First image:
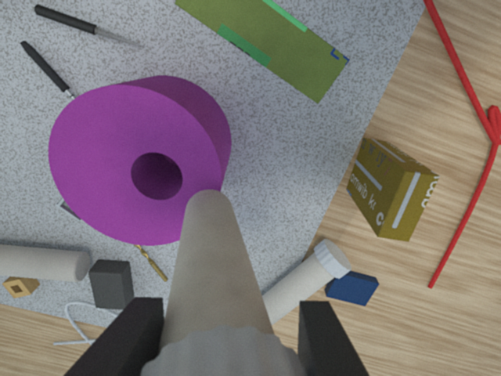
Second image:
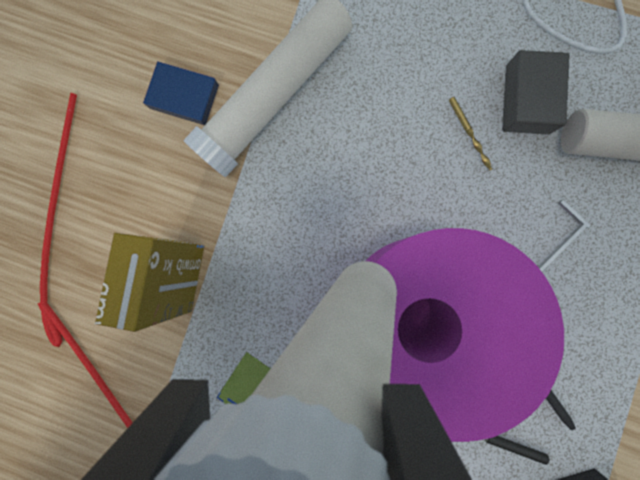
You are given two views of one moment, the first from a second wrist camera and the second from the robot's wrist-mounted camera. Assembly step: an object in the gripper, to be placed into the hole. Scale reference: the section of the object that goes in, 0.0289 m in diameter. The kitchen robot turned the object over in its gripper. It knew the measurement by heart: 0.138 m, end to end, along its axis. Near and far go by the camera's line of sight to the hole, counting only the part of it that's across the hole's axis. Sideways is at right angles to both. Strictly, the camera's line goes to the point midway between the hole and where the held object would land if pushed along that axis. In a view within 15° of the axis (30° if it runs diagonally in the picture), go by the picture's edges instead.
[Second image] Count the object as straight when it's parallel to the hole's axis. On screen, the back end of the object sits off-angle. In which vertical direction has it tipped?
Down
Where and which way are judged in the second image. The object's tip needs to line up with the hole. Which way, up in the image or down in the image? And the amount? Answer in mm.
Down, 20.3 mm
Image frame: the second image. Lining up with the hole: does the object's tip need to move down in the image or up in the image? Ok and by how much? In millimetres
Down, 20.3 mm
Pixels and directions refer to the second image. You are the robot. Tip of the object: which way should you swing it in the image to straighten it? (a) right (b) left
b
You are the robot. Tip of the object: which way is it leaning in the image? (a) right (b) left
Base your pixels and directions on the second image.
a
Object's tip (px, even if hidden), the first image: (209, 211)
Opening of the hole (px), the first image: (156, 177)
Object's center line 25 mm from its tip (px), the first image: (210, 226)
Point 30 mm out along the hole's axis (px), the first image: (138, 199)
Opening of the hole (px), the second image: (429, 330)
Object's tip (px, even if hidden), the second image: (366, 290)
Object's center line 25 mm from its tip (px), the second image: (360, 306)
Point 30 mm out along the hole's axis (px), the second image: (448, 343)
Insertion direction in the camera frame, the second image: [0.04, 0.06, 1.00]
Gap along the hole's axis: 7.5 mm
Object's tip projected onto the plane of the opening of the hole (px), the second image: (364, 289)
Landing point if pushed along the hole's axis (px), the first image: (211, 206)
